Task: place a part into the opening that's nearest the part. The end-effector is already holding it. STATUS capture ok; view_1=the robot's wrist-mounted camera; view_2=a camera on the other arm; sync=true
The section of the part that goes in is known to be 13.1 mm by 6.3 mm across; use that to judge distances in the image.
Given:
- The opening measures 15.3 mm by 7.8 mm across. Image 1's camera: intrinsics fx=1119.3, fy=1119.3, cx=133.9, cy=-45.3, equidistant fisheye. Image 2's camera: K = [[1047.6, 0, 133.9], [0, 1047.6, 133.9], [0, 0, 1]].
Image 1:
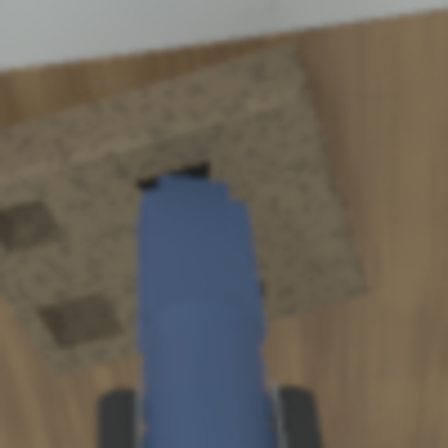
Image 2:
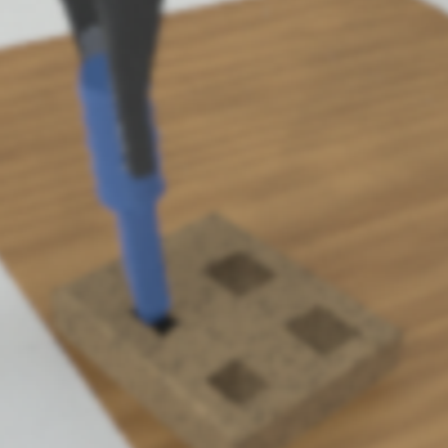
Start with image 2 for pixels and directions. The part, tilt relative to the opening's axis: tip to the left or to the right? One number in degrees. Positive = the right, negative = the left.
8

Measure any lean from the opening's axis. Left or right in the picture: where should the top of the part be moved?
Right

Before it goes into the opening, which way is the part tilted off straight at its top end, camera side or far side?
Camera side

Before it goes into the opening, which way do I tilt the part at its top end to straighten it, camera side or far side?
Far side

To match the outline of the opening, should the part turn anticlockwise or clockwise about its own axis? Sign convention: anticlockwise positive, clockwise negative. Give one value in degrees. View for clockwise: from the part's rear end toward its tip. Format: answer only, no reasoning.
28

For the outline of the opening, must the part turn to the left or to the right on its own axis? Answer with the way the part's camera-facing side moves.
Right
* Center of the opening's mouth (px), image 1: (177, 185)
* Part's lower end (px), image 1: (190, 191)
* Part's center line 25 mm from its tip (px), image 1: (196, 272)
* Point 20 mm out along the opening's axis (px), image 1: (186, 261)
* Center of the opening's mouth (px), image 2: (156, 318)
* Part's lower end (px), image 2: (150, 307)
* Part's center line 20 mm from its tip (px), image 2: (141, 254)
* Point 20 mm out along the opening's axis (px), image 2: (157, 259)
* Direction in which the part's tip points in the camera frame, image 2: [0.12, 0.80, 0.59]
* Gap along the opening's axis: 2.5 mm
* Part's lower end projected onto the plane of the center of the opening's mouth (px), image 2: (150, 314)
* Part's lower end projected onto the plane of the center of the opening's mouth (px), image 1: (189, 182)

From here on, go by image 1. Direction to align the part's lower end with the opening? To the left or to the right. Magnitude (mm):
2.3 mm left

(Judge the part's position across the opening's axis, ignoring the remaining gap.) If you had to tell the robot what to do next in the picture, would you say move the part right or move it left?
I'd say move it left.
